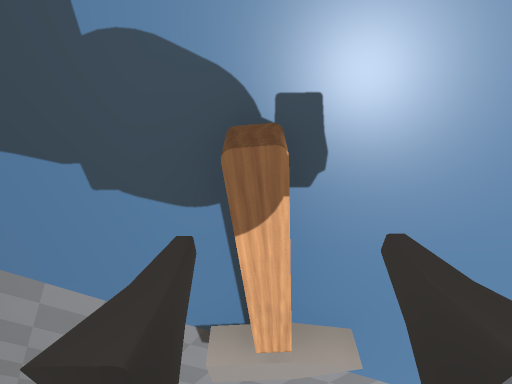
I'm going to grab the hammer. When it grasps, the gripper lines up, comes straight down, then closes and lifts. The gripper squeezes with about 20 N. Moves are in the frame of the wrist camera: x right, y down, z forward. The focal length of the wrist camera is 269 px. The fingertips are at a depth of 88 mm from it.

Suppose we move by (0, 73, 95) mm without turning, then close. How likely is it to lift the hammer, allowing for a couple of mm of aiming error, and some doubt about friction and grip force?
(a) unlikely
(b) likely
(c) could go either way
b

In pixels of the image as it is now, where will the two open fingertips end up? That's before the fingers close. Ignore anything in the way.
(226, 324) and (317, 323)

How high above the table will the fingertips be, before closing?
8 mm
